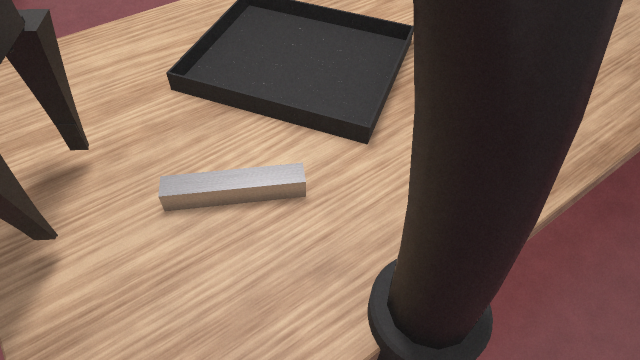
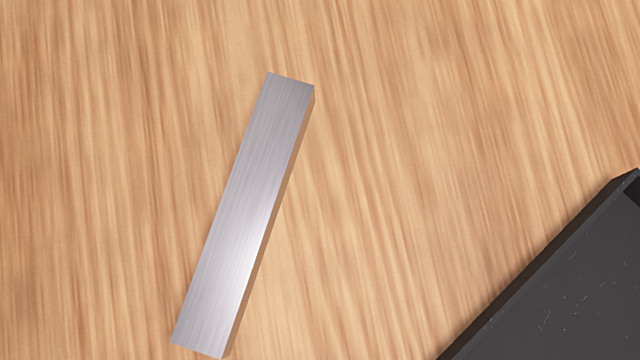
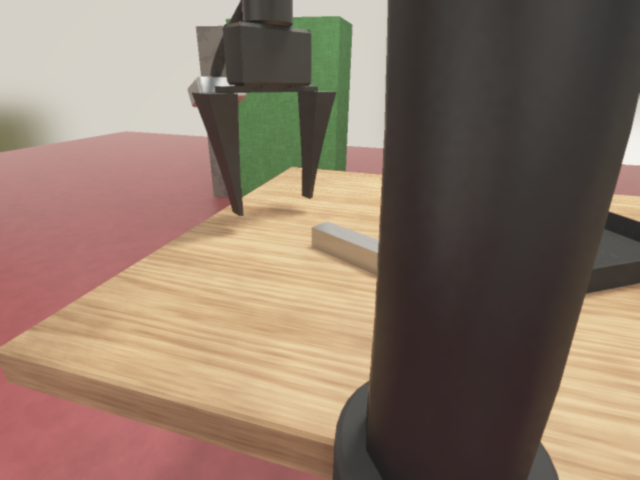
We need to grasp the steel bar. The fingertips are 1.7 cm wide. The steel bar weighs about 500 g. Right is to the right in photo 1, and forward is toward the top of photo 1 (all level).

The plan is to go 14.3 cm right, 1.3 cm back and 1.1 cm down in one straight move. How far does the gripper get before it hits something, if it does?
All the way
